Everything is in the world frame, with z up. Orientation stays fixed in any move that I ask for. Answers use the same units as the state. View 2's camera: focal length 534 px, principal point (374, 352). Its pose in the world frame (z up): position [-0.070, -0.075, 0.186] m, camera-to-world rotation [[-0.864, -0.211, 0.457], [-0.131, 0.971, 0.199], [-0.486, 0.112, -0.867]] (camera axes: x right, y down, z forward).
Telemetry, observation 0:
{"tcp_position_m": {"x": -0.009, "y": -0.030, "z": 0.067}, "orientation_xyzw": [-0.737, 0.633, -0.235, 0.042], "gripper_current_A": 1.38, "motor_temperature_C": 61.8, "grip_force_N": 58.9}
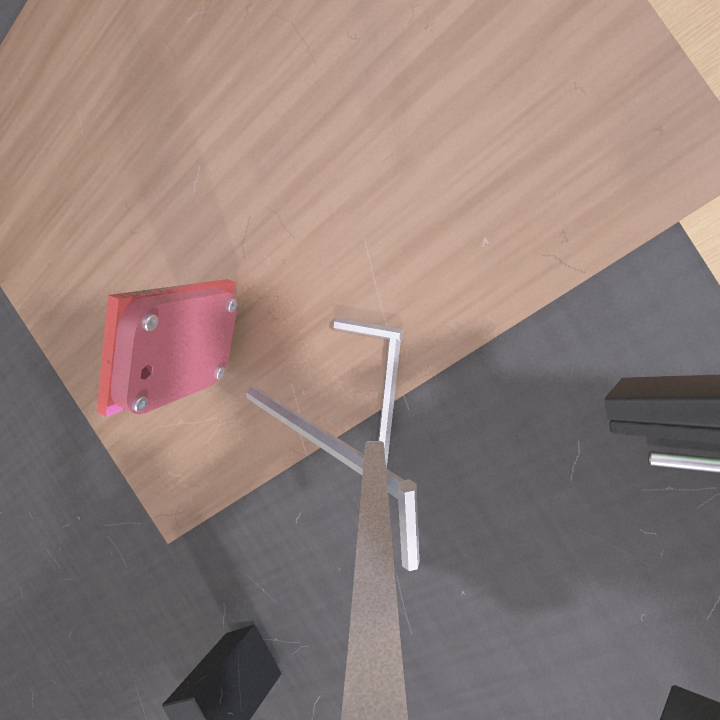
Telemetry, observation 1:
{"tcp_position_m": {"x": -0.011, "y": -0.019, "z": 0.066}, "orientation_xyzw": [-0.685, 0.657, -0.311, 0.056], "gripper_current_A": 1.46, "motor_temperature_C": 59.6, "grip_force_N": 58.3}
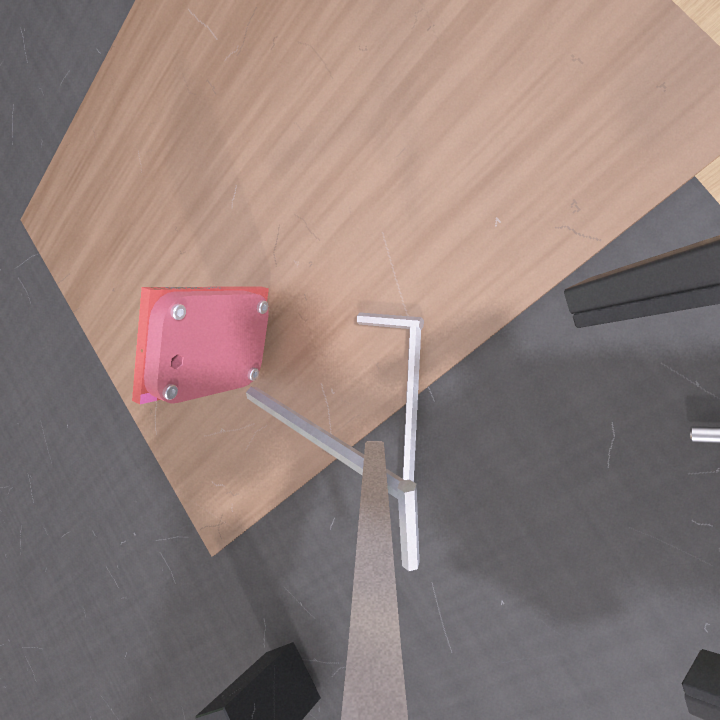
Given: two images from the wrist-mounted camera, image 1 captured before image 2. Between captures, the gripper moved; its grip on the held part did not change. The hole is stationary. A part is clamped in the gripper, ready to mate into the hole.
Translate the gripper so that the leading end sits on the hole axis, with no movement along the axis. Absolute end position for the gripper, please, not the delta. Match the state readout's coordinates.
{"x": -0.011, "y": -0.019, "z": 0.065}

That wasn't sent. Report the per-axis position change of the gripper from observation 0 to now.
{"x": -0.002, "y": 0.011, "z": -0.001}

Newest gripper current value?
1.46 A
